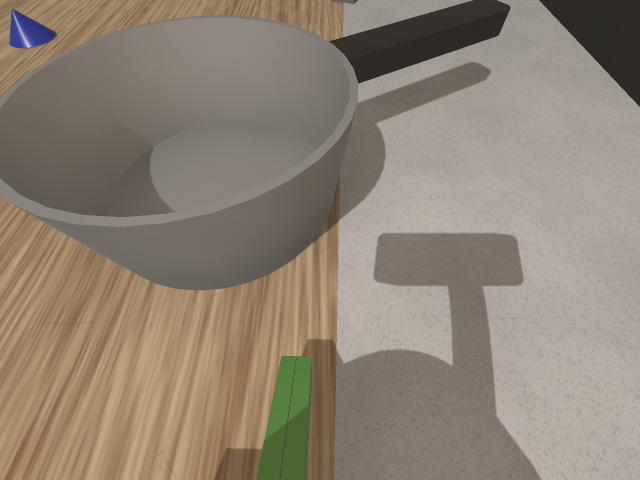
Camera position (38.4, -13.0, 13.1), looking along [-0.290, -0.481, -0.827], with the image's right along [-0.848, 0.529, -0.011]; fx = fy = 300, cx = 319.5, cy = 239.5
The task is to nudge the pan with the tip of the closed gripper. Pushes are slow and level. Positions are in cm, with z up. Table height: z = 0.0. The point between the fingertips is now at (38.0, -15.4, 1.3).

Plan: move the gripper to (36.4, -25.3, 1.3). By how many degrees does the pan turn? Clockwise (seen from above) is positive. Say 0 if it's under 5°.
0

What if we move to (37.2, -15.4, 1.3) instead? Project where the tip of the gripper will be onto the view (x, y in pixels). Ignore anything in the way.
(316, 355)

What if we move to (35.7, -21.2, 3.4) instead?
(274, 206)

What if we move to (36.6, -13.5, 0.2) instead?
(355, 398)

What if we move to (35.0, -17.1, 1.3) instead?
(339, 291)
